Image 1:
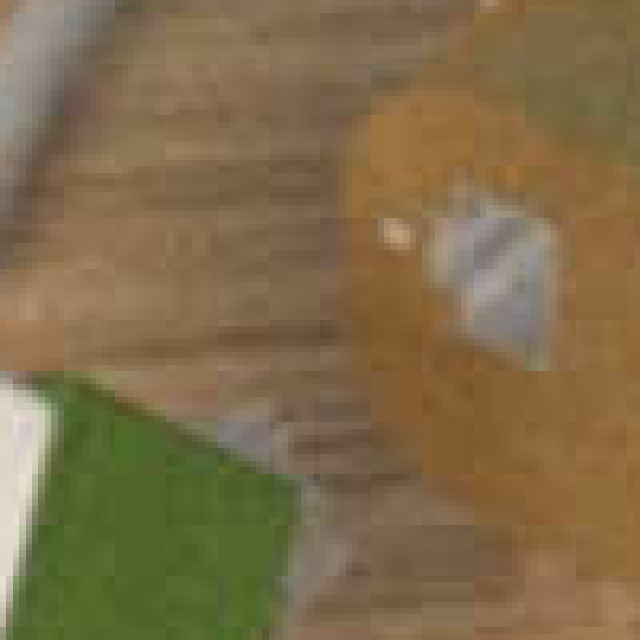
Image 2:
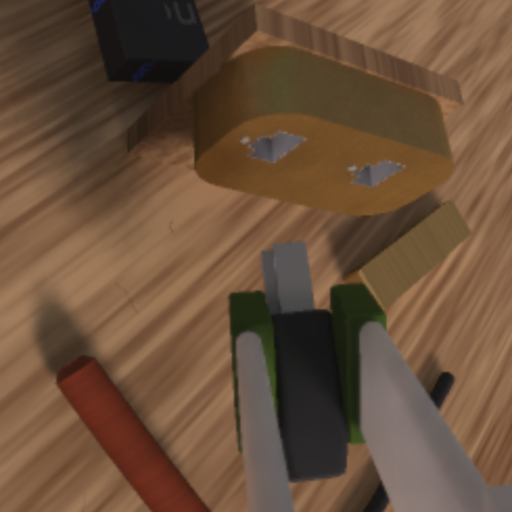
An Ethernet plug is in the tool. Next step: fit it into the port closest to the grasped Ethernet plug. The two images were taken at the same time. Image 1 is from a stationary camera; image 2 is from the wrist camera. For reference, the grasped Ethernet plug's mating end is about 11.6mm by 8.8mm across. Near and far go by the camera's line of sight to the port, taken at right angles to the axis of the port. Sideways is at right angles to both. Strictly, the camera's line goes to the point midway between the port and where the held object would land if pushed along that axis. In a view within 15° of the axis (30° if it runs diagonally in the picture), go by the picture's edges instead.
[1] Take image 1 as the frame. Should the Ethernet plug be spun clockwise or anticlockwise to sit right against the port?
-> clockwise
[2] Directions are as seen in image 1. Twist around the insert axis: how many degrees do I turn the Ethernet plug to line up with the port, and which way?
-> 33°, clockwise
